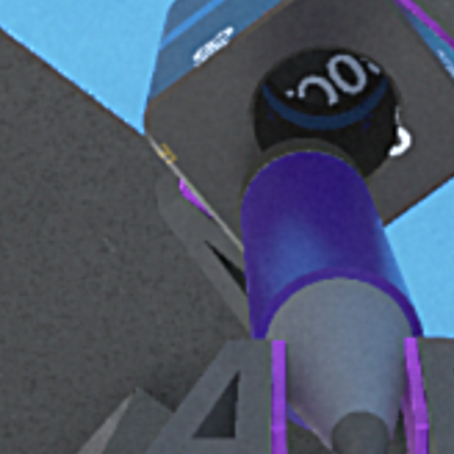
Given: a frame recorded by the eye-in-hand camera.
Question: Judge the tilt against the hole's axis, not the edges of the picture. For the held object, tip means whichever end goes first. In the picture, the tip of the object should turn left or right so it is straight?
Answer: right
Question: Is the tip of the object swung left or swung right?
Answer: It's swung left.
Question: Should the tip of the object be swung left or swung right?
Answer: It should be swung right.
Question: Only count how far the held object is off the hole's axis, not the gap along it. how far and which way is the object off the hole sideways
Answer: 4 mm left
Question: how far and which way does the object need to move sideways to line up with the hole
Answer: 4 mm right
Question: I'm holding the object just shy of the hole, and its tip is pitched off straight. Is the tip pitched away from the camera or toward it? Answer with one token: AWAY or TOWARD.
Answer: AWAY
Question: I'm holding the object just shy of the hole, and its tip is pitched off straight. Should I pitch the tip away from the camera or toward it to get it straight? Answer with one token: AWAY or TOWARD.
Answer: TOWARD
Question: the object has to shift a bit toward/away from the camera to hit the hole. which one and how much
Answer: toward, 11 mm
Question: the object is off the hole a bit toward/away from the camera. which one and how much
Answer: away, 11 mm
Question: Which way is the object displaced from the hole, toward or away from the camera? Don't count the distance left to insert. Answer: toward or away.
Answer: away
